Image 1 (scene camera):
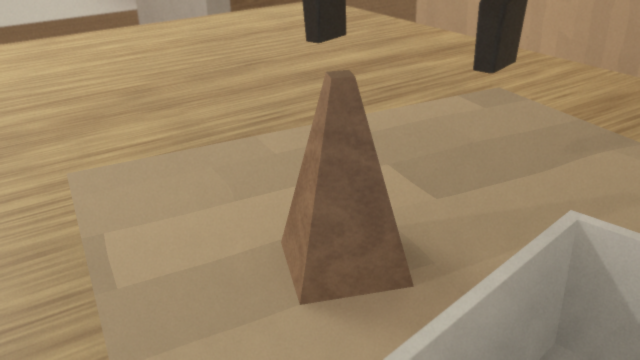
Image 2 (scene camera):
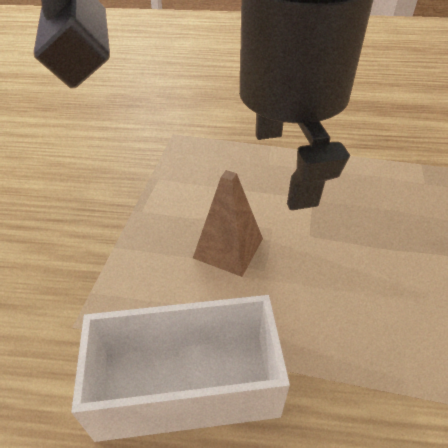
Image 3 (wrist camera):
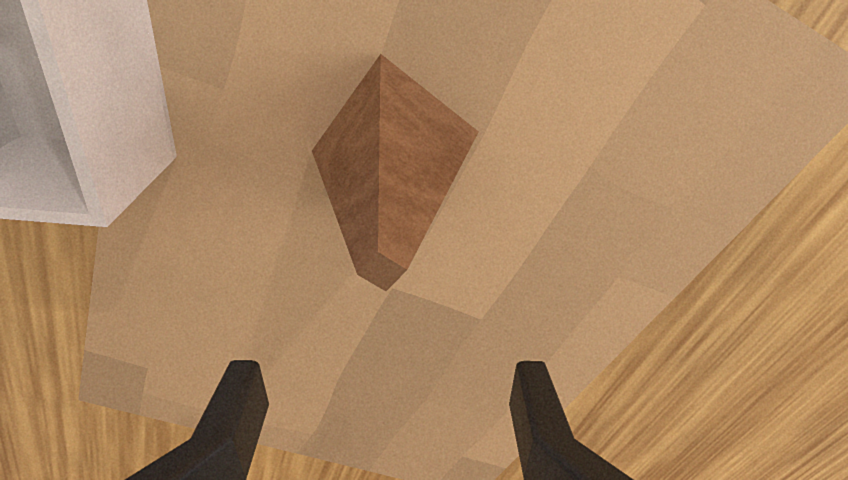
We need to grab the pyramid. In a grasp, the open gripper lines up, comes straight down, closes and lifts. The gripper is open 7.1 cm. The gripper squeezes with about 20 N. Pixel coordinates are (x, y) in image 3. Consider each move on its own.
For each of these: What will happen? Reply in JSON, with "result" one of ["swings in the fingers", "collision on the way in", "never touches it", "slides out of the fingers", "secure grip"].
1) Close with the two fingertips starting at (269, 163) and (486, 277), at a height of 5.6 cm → {"result": "secure grip"}
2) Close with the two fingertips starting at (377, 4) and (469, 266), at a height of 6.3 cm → {"result": "slides out of the fingers"}
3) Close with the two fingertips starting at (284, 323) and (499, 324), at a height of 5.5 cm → {"result": "never touches it"}
